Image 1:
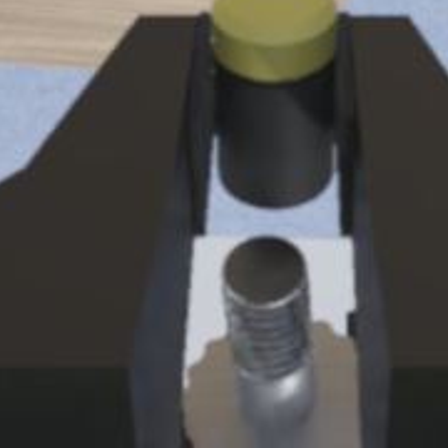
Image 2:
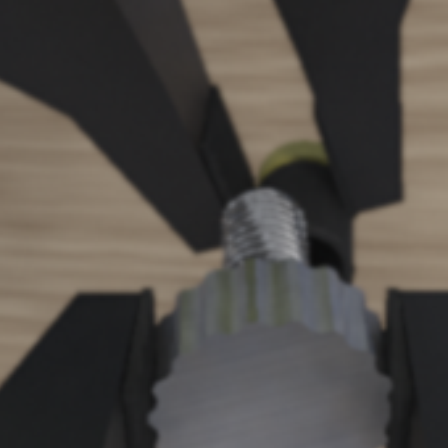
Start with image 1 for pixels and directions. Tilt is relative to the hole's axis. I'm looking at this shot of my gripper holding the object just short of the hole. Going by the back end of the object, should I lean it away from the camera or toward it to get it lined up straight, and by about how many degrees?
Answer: Toward the camera, 4.7°
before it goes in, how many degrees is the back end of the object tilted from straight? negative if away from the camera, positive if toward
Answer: -4.7°
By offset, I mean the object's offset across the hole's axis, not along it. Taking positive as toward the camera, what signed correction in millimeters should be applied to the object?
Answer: -10.9 mm
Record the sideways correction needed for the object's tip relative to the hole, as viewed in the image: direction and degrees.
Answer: Right, 3.6°
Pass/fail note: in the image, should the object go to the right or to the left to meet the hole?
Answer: To the right
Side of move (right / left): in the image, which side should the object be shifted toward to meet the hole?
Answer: Right
